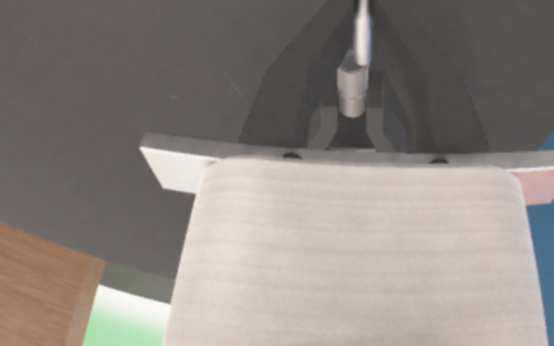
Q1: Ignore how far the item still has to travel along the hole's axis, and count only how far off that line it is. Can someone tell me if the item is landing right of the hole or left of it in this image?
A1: It's landing right of it.
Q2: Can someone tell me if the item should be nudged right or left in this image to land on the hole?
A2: It should be nudged left.
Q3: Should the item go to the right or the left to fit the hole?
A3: It should go to the left.
